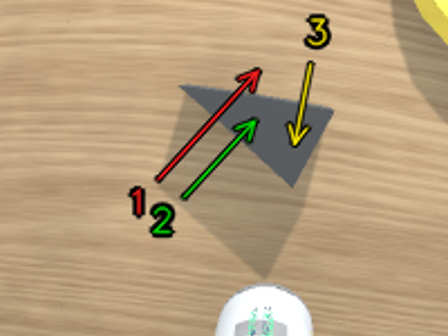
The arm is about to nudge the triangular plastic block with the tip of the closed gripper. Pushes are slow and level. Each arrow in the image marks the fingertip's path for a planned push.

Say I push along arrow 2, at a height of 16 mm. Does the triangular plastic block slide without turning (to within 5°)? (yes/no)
no
